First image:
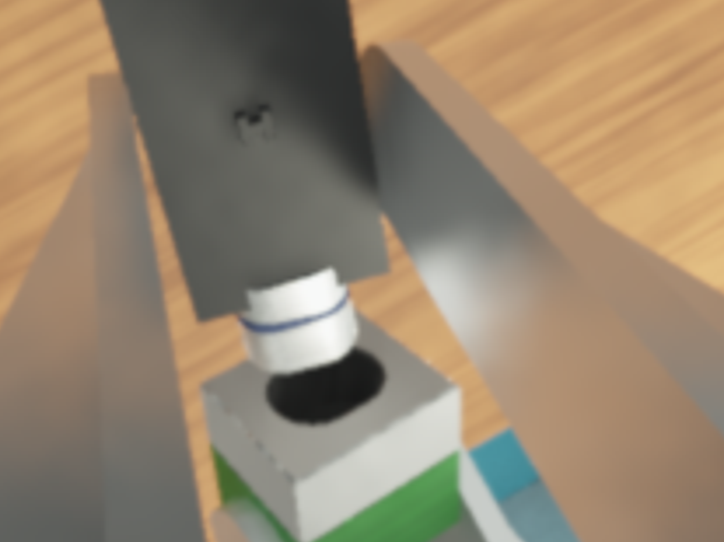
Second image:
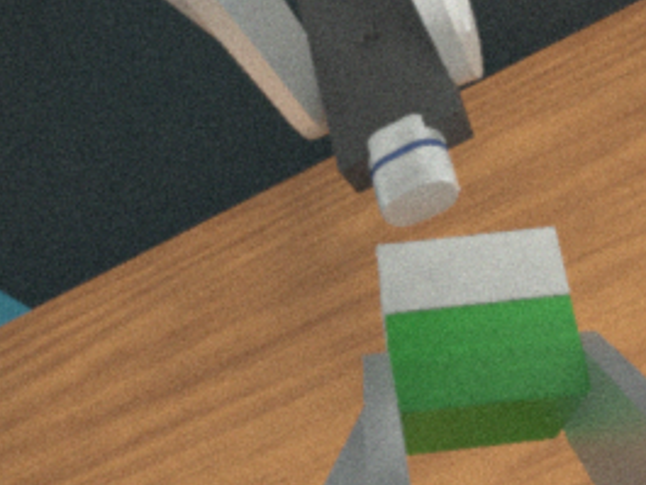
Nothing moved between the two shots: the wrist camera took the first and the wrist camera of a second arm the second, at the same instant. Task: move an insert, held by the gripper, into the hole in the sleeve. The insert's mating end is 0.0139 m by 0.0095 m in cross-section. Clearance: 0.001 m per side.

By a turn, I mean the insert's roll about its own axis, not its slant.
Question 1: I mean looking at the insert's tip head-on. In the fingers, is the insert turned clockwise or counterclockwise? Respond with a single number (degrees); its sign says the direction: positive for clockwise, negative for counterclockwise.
0
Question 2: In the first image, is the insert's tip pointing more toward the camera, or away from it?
Away
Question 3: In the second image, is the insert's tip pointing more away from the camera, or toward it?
Toward
